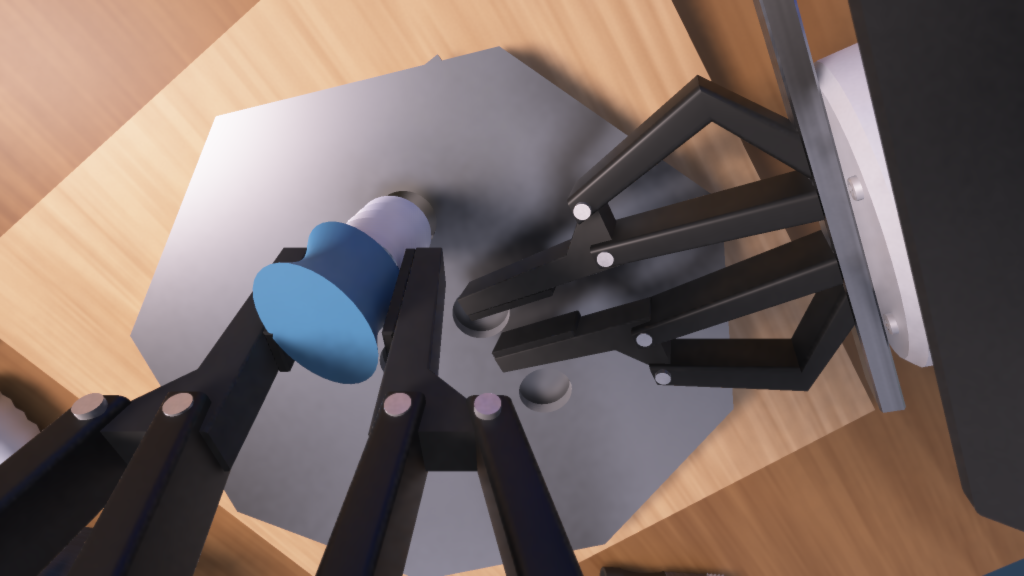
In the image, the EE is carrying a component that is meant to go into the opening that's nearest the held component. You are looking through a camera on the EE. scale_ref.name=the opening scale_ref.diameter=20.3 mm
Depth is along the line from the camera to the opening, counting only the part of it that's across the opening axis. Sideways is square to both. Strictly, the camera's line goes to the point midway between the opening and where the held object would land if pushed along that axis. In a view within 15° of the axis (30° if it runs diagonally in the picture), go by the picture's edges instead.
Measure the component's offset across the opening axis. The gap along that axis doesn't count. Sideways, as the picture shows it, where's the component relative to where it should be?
Too far left
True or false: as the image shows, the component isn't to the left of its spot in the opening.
False
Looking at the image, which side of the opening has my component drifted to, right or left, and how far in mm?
Left, 1 mm
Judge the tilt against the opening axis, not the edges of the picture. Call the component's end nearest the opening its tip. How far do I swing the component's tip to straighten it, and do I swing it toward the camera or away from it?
4.6°, away from the camera
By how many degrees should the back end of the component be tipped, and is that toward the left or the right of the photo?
4.1°, toward the right.
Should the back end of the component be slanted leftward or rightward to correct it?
It should be slanted rightward.
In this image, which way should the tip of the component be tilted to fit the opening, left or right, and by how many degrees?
Left, 4.1 degrees
